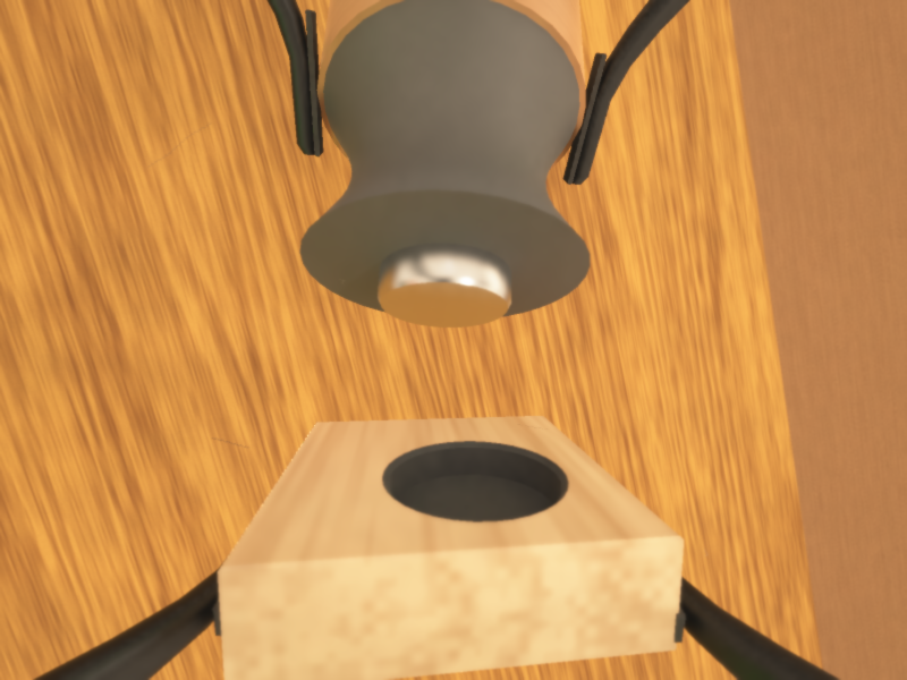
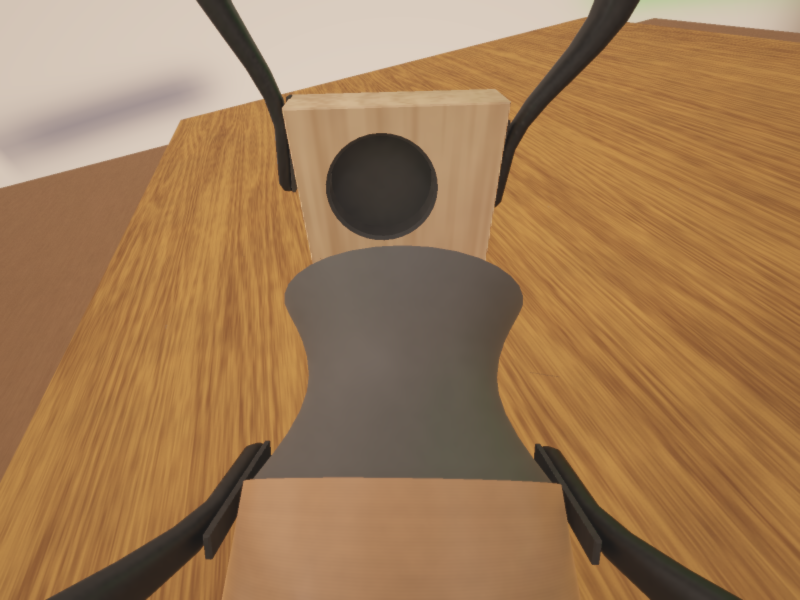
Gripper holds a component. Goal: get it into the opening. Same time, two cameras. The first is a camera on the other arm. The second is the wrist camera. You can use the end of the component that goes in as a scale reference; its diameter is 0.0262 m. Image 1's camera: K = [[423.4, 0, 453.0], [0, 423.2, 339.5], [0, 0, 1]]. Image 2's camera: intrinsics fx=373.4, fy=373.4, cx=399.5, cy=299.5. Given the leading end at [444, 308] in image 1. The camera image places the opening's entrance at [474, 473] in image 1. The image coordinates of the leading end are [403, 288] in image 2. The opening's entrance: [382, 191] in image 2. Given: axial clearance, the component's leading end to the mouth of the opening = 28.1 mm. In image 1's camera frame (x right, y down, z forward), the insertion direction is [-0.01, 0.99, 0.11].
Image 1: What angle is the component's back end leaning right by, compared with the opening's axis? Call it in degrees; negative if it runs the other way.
1

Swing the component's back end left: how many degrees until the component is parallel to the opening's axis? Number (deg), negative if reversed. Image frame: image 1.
1

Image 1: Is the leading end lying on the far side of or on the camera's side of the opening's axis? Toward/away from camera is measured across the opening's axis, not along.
Far side

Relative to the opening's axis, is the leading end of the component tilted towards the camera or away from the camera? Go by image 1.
Towards

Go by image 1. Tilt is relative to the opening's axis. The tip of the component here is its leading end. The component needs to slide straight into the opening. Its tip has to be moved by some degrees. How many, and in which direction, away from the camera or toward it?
23 degrees, away from the camera.
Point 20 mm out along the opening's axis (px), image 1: [475, 359]
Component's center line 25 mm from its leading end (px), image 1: [448, 197]
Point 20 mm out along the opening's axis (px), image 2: [384, 225]
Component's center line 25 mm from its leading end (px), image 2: [402, 388]
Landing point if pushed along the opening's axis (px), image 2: [397, 232]
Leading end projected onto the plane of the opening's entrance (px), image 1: [443, 446]

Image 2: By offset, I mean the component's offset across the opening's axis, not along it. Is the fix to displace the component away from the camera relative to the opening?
No

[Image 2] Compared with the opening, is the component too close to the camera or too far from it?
Too far
